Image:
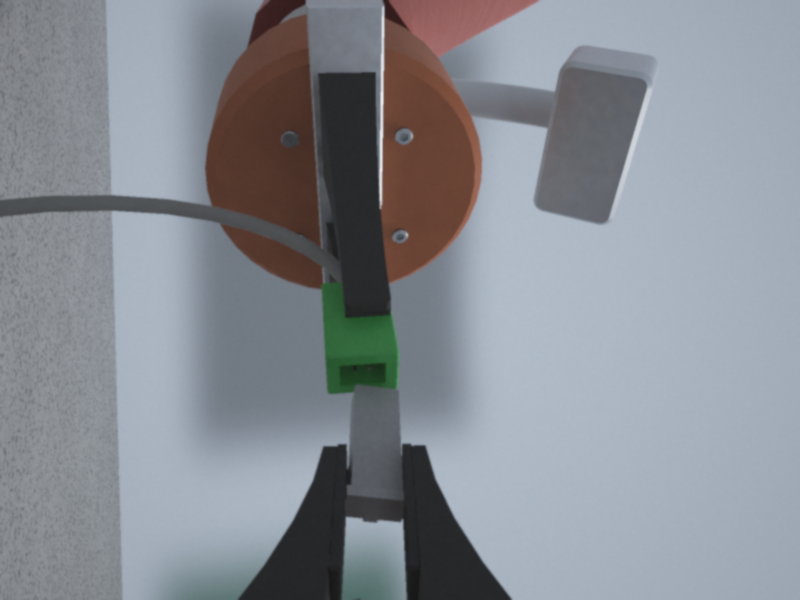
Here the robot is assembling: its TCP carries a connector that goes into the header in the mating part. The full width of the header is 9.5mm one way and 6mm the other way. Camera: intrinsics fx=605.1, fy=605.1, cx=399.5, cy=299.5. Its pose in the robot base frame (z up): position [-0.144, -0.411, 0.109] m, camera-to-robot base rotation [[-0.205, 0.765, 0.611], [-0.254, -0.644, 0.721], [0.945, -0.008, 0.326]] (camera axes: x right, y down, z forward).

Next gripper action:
Swing the connector's rear end 5° right and 6° away from the camera, pivoting on its tip. Turn it 10° counterclockwise, as seen from its rear end. Shift the connector 2 mm left and 5 mm towards the camera. Then slide it straight in.
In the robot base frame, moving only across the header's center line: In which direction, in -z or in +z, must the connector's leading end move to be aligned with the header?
-z
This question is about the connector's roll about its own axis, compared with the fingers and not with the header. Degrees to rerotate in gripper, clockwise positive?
-10°
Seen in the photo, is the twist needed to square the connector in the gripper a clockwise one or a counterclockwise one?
It's a counterclockwise twist.
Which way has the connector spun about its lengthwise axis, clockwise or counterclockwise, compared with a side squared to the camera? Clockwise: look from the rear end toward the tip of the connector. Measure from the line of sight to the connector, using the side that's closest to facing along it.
Clockwise
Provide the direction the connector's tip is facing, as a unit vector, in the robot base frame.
[0.07, 0.97, 0.24]
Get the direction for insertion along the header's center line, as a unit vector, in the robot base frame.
[0.00, 0.99, 0.13]
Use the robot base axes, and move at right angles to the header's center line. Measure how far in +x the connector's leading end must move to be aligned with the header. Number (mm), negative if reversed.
-4
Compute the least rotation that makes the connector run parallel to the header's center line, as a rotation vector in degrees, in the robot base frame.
[-7, -1, 4]
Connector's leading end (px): [374, 395]
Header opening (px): [362, 374]
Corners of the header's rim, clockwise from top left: [339, 366], [386, 362], [385, 382], [340, 386]
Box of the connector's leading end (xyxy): [351, 383, 398, 407]
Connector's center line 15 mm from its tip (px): [374, 451]
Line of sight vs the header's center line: 47°
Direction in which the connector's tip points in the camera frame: [-0.03, -0.57, 0.82]
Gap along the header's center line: 2 mm
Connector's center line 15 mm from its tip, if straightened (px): [382, 455]
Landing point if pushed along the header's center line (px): [373, 388]
